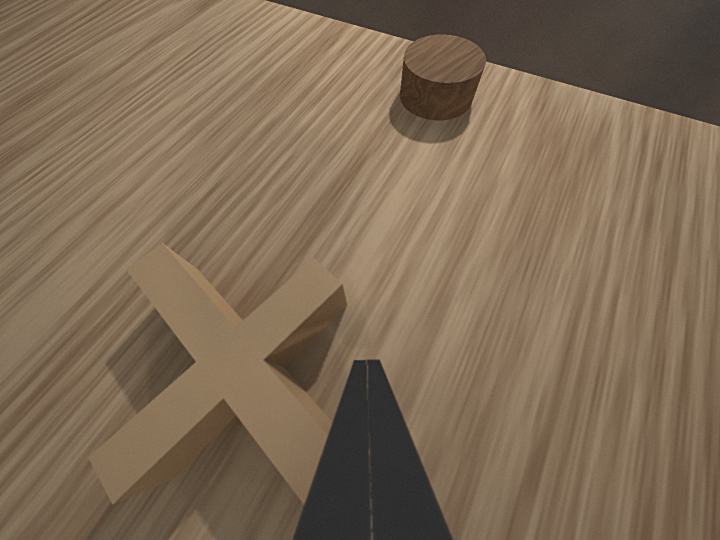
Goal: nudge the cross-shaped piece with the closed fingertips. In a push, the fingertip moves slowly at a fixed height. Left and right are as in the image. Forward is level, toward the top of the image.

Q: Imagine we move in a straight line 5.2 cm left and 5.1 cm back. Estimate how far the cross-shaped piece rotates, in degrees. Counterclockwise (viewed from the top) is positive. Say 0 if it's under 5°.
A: -47
